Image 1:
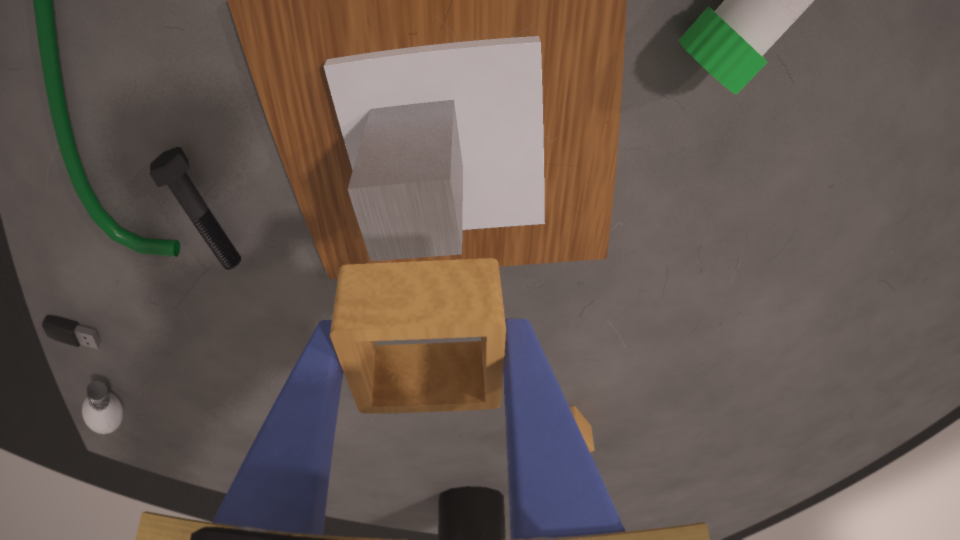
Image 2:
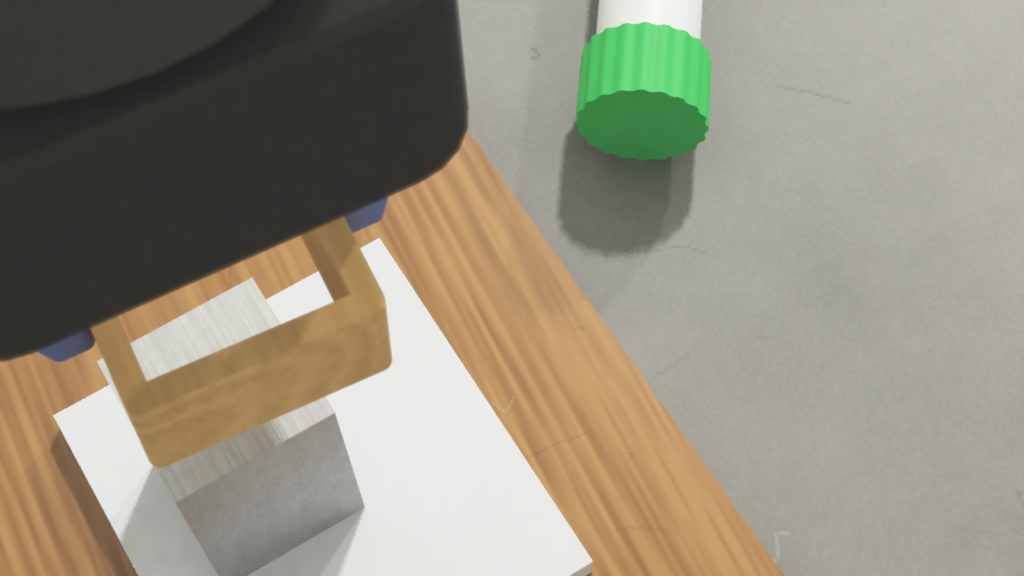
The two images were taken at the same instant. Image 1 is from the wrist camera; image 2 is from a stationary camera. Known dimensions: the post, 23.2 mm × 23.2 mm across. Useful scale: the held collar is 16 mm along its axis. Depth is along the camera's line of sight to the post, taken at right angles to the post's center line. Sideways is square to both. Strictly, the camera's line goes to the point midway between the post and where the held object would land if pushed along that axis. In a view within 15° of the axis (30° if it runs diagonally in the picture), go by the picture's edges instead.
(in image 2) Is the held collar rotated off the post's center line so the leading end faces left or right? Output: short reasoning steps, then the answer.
Leading end at [227, 312]
10 mm back along its center line: [216, 273]
If it were straight, that would be at [212, 274]
The difference has a component of 4.0 px right
At about 8.91 px/mm, that's 4.0 / 8.91 = 0.4 mm
Its back end leans asin(0.4 / 10) = 2° that way, so its leading end points left
=> Left
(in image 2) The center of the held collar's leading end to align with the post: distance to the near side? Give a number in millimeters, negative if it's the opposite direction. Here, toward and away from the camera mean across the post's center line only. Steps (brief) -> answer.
Image 2: leading end at [227, 312], post at [214, 386]
Image 1: leading end at [423, 310], post at [407, 223]
Let g be the gap along the axis, d the offset away from image 2's camera, and s the offset to the right in image 2
s ≈ 5.0 mm
In image 2 it looks 7.3 mm out along the axis: 0.44 g + 0.9 d - 0.02 s = 7.3
In image 1 it looks 17.6 mm out along the axis: 0.67 g - 0.73 d - 0.12 s = 17.6
Solving: g = 23.6 mm, d = -3.3 mm
=> -3.3
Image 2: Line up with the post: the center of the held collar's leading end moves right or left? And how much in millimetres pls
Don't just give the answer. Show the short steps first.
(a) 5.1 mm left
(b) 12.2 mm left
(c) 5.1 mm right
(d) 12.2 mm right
Leading end at [227, 312], post at [214, 386]
Gap along the axis ≈ 23.6 mm
Pushed straight on, it lands at [259, 391]
Its miss has a component of 39.2 px right
Scale that way ≈ 7.76 px/mm
Offset = 39.2 / 7.76 = 5.1 mm
=> a
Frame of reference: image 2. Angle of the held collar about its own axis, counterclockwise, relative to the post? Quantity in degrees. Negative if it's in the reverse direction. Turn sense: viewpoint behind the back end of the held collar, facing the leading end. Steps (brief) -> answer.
Across its leading end, its midline runs from [107, 363] to [344, 263]
Matched to the post, that would run from [111, 372] to [339, 254]
So it's rolled about 5° clockwise
=> -5
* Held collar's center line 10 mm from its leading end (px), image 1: [423, 350]
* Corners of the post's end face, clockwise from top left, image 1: [347, 189], [450, 179], [462, 254], [370, 261]
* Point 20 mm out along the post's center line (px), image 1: [399, 287]
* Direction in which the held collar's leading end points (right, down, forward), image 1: [-0.06, -0.73, 0.68]
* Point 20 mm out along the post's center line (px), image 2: [184, 320]
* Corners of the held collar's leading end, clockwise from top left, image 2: [62, 260], [295, 166], [396, 366], [153, 472]
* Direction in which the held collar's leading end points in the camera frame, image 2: [-0.01, 0.46, 0.89]
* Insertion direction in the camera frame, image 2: [0.03, 0.45, 0.89]
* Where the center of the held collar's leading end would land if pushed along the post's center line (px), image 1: [429, 233]
